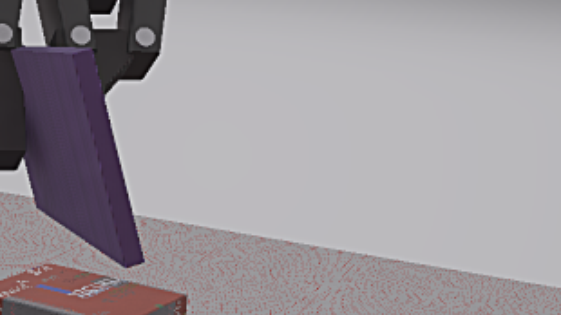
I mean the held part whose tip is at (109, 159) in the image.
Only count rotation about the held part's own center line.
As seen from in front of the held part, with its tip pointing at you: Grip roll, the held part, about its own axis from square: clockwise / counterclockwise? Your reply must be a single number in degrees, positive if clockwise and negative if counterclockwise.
-15

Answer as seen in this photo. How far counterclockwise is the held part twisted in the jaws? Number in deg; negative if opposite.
15

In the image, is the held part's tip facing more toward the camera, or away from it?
Toward
